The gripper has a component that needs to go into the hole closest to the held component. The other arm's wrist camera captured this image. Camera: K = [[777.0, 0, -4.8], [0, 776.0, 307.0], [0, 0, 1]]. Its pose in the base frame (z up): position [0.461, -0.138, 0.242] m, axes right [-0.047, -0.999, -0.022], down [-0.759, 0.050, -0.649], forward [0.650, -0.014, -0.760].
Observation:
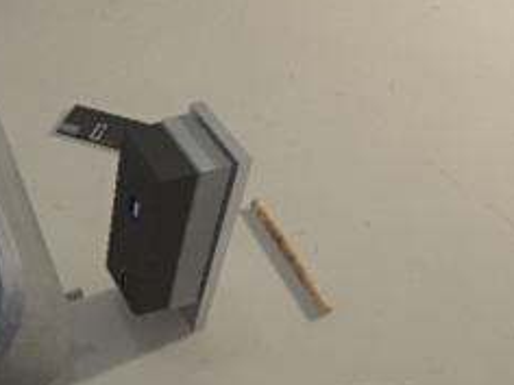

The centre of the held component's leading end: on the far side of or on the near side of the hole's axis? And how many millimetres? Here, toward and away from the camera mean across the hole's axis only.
Unclear from this view: somewhere between 10.0 mm to the near side and 0.0 mm. I'd look again from closer, or from another side.
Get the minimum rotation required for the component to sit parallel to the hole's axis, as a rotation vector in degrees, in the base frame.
[17, 5, 9]
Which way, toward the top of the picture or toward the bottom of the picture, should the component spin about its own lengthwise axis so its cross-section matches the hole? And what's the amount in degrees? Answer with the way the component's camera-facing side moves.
Unclear from this view: probably between 39° up and 7° down. I'd look again from closer, or from another side.
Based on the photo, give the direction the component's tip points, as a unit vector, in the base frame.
[0.09, -0.95, 0.30]
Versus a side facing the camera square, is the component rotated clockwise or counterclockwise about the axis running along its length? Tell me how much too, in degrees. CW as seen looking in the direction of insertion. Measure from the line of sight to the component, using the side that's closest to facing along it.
Hard to tell from this view: probably between 14° clockwise and 31° counterclockwise. A closer look or another angle would help.
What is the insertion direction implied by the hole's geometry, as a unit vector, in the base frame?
[0.26, -0.97, 0.00]
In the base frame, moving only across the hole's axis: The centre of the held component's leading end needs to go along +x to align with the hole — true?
Yes
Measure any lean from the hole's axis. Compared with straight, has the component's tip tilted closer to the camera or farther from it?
Closer to the camera.
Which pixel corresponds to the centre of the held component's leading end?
[82, 292]
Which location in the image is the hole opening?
[123, 279]
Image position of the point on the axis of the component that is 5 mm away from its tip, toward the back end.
[69, 296]
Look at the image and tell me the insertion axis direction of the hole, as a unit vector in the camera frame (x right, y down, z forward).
[0.95, -0.25, 0.18]
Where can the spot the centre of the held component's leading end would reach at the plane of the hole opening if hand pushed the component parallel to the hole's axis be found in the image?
[126, 280]
